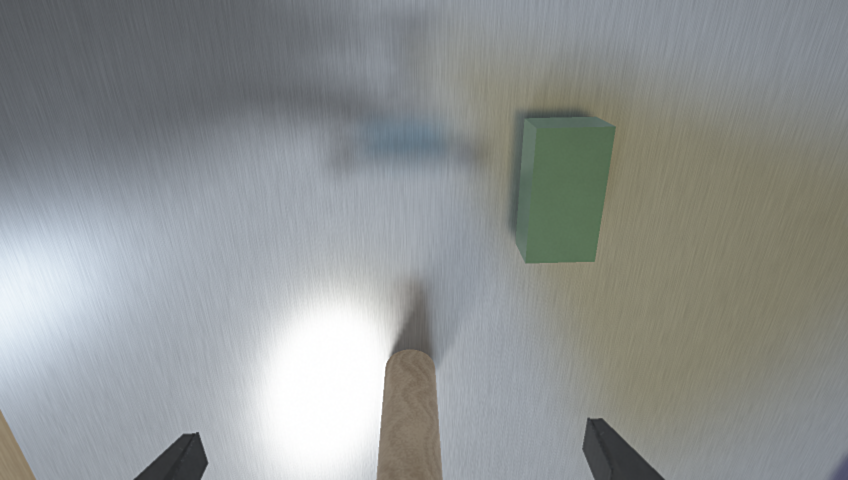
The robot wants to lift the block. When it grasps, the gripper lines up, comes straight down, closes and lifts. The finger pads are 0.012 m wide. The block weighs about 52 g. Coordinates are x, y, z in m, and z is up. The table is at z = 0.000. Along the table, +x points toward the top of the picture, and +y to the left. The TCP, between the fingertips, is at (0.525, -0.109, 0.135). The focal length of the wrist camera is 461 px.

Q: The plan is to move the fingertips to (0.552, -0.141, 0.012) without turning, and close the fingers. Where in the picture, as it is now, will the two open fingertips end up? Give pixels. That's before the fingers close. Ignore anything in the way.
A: (358, 202) and (571, 196)

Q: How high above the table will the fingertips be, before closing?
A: 0.012 m

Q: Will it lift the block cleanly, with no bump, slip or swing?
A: No
